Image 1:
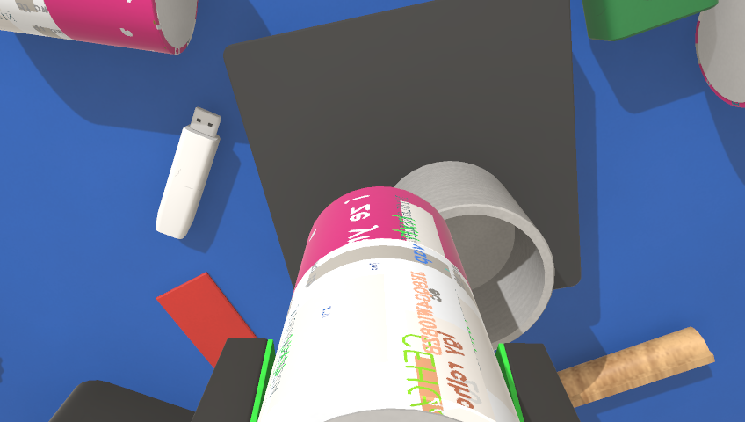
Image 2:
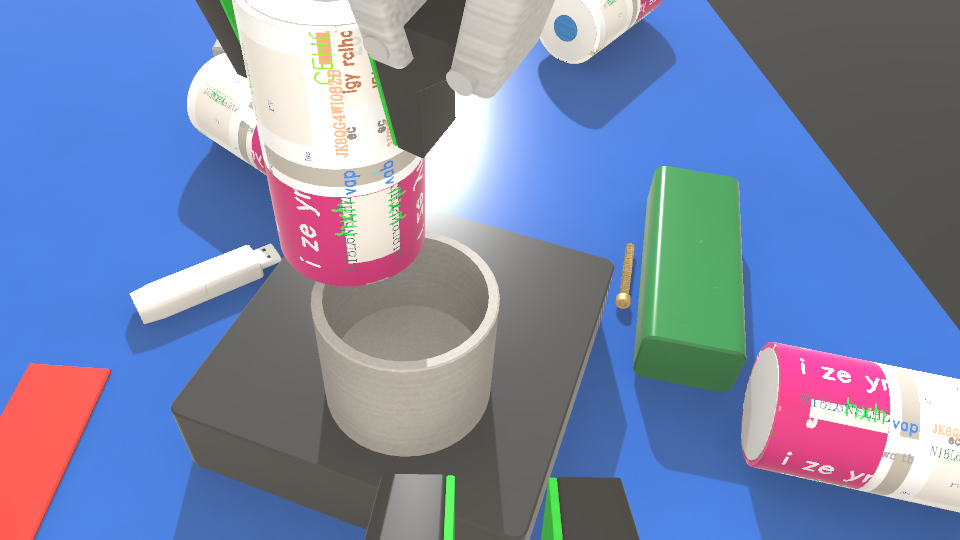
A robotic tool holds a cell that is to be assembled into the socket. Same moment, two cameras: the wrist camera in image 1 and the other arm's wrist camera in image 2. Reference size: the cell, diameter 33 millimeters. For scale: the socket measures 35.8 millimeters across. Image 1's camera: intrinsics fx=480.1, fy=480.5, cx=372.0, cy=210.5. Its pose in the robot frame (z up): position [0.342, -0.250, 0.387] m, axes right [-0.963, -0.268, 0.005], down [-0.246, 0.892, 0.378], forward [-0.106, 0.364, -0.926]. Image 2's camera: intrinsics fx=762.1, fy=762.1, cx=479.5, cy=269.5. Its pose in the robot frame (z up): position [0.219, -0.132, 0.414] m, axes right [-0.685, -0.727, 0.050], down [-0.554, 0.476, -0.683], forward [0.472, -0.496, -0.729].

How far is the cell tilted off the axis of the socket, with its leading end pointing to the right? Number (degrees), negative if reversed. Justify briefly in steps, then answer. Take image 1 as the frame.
Leading end at (379, 254)
30 mm back along its center line: (383, 337)
If it were straight, that would be at (383, 337)
The difference has a component of 0.0 px to the left
At about 5.91 px/mm, that's 0.0 / 5.91 = 0.0 mm
Its back end leans asin(0.0 / 30) = 0° that way
So: 0
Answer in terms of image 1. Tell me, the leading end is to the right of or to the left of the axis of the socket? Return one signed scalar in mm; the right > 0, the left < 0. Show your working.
Leading end at (379, 254), socket at (467, 285)
Gap along the axis ≈ 0.2 mm
Pushed straight in, it lands at (379, 254)
Its miss has a component of 79.3 px to the left
Scale that way ≈ 4.37 px/mm
Offset = 79.3 / 4.37 = 18.1 mm
So: -18.1
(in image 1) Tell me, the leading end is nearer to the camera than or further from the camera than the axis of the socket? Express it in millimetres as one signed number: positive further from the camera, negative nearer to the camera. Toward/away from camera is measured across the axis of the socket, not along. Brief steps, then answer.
Image 1: leading end at (379, 254), socket at (467, 285)
Image 2: leading end at (353, 234), socket at (406, 294)
Let g be the gap along the axis, d the offset away from image 1's camera, and s the offset to the right in image 1
s ≈ -18.2 mm
In image 1 it looks -12.5 mm out along the axis: 0.54 g + 0.83 d + 0.12 s = -12.5
In image 2 it looks 14.2 mm out along the axis: 0.66 g - 0.69 d - 0.3 s = 14.2
Solving: g = 0.1 mm, d = -12.5 mm
So: -12.5
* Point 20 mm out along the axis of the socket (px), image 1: (486, 339)
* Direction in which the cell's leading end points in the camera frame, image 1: [0.00, -0.38, 0.93]
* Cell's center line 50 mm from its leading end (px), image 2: (334, 38)
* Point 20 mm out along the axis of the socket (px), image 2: (404, 227)
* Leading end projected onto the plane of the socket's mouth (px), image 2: (353, 235)
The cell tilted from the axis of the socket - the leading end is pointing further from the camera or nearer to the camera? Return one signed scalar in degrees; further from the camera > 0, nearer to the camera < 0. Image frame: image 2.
0
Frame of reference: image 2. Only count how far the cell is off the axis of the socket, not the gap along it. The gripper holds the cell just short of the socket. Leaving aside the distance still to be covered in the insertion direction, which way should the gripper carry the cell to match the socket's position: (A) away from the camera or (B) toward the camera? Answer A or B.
B
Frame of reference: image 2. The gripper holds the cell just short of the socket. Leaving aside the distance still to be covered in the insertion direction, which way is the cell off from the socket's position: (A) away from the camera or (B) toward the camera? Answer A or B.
A
